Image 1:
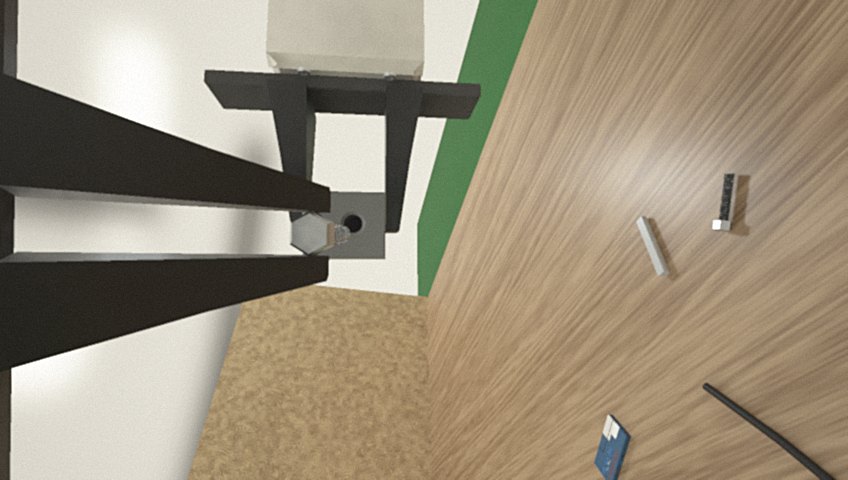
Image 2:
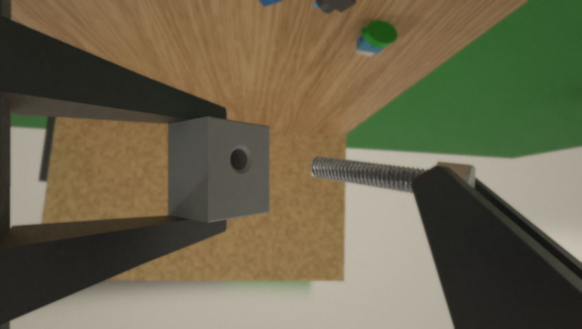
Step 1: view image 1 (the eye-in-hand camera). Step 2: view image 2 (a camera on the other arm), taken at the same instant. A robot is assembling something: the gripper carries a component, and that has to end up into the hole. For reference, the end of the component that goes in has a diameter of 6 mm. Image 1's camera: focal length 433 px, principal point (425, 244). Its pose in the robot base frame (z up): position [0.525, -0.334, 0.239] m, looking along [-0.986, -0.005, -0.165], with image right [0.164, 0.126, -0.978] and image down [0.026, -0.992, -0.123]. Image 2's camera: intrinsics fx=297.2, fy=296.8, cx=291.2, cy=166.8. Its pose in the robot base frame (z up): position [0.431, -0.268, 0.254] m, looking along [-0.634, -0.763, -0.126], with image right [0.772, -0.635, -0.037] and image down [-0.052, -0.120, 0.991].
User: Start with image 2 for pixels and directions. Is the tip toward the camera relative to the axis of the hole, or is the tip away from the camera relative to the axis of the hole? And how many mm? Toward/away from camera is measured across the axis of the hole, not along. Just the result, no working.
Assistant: 4 mm away

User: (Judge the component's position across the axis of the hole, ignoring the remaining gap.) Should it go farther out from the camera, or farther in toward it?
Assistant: Farther in toward the camera, 4 mm.

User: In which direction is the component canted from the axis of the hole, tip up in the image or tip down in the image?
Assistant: Up

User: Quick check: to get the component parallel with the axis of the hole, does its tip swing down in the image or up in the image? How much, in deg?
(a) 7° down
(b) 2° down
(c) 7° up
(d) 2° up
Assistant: a
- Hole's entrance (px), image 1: (353, 223)
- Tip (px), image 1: (341, 234)
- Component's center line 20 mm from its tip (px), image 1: (326, 234)
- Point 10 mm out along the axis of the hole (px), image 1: (351, 222)
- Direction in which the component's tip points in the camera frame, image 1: [0.01, -0.02, 1.00]
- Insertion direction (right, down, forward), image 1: [-0.12, -0.02, 0.99]
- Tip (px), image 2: (316, 166)
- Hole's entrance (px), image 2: (241, 159)
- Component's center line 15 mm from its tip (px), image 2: (366, 173)
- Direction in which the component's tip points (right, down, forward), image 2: [-0.76, -0.12, 0.64]
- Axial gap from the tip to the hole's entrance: 26 mm
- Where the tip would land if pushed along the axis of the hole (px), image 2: (250, 167)
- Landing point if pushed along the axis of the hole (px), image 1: (346, 234)

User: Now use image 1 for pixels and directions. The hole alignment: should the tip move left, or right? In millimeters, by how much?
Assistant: 3 mm right
